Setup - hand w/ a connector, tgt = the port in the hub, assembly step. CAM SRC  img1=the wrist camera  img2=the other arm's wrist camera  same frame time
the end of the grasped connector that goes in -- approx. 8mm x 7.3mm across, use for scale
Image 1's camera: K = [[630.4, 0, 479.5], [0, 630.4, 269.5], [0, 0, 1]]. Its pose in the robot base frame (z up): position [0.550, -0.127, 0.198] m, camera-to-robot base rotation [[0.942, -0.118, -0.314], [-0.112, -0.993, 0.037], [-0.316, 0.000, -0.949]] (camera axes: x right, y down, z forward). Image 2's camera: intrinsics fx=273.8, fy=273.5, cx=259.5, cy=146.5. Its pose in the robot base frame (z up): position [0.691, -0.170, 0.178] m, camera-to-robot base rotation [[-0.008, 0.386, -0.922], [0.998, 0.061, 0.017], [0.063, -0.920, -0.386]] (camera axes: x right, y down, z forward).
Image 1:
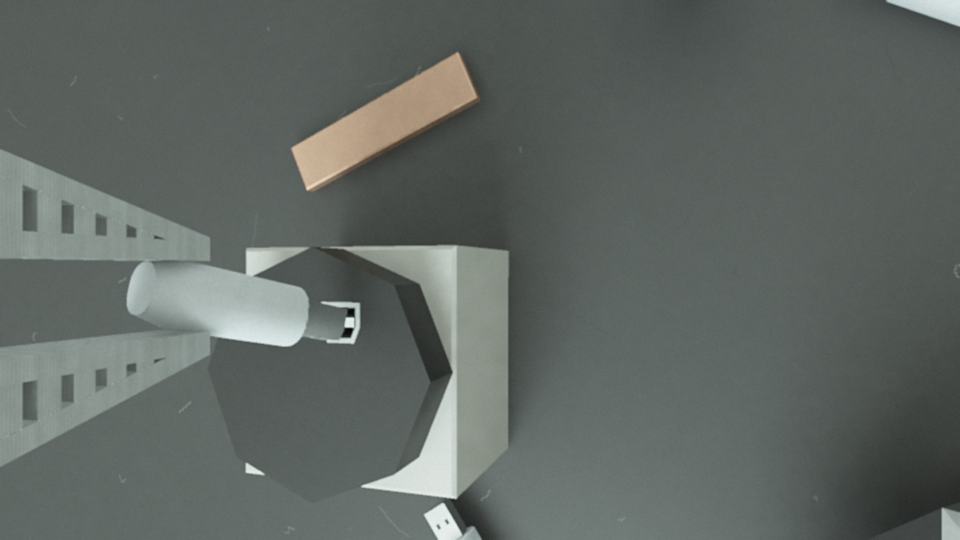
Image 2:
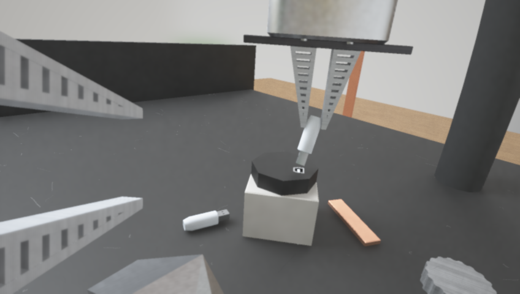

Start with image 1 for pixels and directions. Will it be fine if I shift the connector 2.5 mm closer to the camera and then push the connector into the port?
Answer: Not yet. That move goes the wrong way. Swing the connector's rear end 15° down in the image and 16° closer to the camera, pivoting on its tip. Move the connector 2.5 mm farther from the camera. Then push it straight in.
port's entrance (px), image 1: [340, 322]
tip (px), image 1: [333, 324]
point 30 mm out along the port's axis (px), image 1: [260, 334]
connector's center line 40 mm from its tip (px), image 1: [164, 292]
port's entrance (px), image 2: [298, 170]
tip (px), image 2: [299, 164]
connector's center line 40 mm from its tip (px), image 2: [314, 121]
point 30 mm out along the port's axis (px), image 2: [302, 139]
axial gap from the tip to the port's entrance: 7.1 mm
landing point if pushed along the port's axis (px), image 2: [298, 171]
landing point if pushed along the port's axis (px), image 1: [349, 322]
